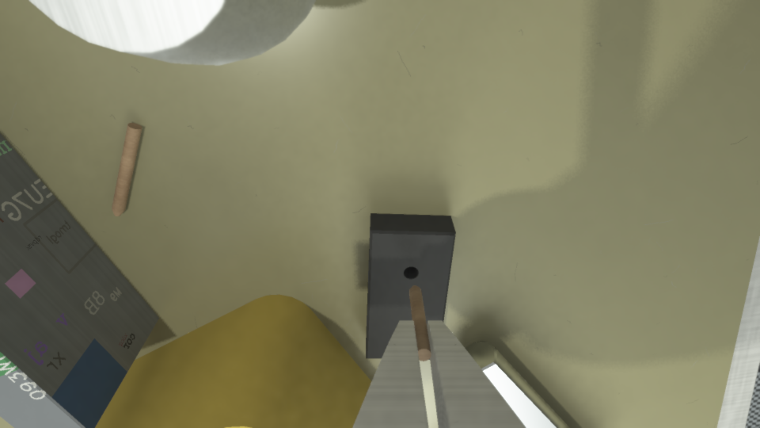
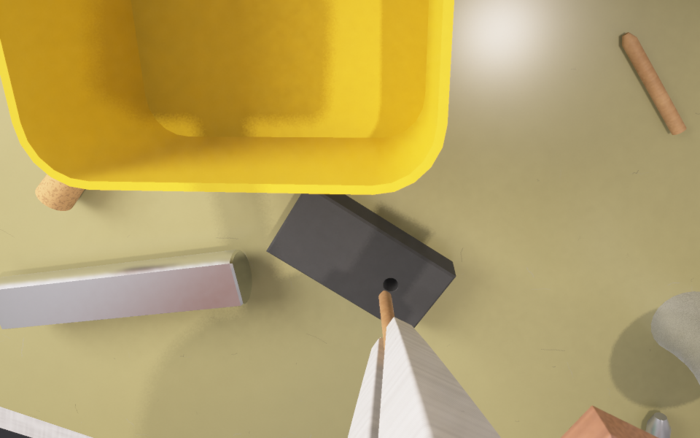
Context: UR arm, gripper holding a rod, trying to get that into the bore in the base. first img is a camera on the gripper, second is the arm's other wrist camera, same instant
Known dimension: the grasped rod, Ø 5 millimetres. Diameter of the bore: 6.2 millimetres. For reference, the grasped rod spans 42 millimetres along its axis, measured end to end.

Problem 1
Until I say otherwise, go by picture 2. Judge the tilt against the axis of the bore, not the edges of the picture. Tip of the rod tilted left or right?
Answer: Left
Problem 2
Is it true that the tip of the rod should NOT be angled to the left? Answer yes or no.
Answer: yes
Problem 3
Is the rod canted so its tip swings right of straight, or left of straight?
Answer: Left
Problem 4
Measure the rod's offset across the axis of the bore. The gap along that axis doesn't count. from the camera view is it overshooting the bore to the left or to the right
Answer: to the left
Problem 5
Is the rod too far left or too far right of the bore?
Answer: left
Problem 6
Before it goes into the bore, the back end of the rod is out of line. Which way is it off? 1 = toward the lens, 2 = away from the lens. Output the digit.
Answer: 2
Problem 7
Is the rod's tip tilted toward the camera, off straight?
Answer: Yes.
